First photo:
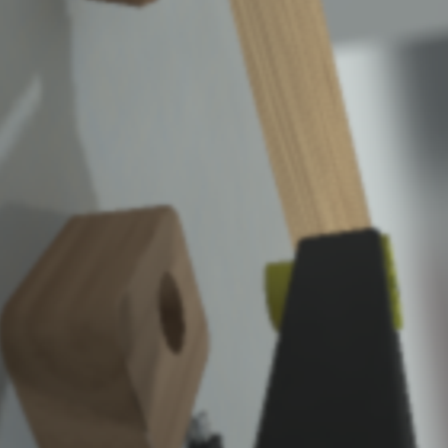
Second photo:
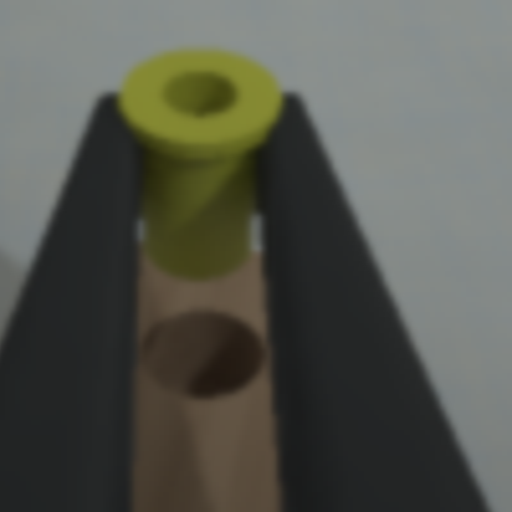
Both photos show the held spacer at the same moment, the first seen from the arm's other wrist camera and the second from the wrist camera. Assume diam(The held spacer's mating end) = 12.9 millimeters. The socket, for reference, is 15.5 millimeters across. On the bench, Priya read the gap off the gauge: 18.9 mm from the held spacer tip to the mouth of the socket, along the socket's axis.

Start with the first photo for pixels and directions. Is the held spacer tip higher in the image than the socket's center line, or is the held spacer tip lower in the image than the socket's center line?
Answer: Higher
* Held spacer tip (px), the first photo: (272, 298)
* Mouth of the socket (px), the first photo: (172, 313)
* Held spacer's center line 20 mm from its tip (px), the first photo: (383, 282)
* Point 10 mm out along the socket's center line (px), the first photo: (224, 308)
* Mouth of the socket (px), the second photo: (202, 353)
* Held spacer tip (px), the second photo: (198, 243)
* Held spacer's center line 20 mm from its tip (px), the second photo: (199, 110)
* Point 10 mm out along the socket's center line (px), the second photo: (204, 298)
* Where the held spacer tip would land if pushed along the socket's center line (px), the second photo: (196, 350)
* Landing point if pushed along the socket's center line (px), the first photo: (171, 308)
